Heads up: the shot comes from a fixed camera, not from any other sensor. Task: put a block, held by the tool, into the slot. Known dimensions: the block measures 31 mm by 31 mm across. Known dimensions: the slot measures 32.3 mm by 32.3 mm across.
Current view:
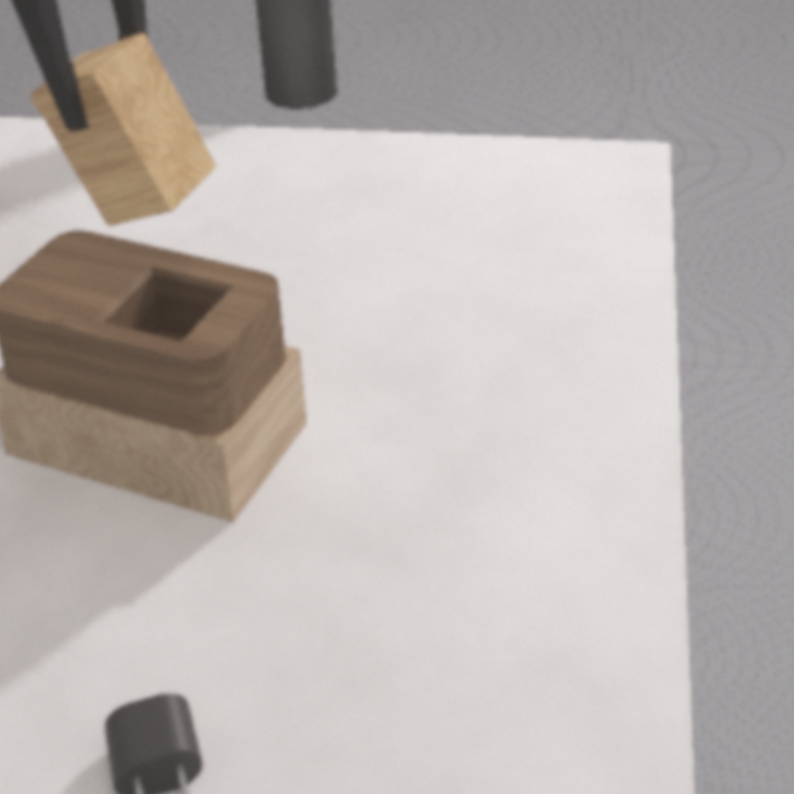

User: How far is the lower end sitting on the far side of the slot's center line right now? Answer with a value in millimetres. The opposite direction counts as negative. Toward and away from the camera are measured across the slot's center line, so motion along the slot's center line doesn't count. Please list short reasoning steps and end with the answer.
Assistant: Lower end at [163, 197], slot at [165, 302]
Gap along the axis ≈ 39.5 mm
Pushed straight in, it lands at [176, 289]
Its miss has a component of 11.6 px to the far side
Scale that way ≈ 1.57 px/mm
Offset = 11.6 / 1.57 = 7.4 mm
So: 7.4
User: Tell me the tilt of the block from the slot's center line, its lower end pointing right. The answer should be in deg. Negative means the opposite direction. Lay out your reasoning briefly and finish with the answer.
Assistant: Lower end at [163, 197]
50 mm back along its center line: [93, 74]
If it were straight, that would be at [145, 70]
The difference has a component of 52.8 px left
At about 3.03 px/mm, that's 52.8 / 3.03 = 17.4 mm
Its top leans asin(17.4 / 50) = 20° that way, so its lower end points right
So: 20
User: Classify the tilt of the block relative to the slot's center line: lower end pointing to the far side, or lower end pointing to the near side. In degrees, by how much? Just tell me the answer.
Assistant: near side, 14 degrees
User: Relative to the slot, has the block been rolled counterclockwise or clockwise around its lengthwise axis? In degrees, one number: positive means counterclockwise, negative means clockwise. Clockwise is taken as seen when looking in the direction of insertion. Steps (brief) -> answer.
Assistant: Across its lower end, its midline runs from [133, 205] to [194, 190]
Matched to the slot, that would run from [133, 205] to [194, 190]
So it's rolled about 0°
So: 0
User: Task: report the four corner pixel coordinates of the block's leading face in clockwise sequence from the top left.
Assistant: [110, 226], [155, 184], [215, 168], [172, 212]
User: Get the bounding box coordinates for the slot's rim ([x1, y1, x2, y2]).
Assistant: [102, 269, 227, 337]
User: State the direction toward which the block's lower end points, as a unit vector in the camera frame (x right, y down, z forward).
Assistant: [0.41, 0.84, 0.36]
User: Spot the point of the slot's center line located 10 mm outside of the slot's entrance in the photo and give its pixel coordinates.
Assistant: [162, 279]
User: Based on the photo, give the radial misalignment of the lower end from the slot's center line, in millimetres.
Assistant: 8.7 mm
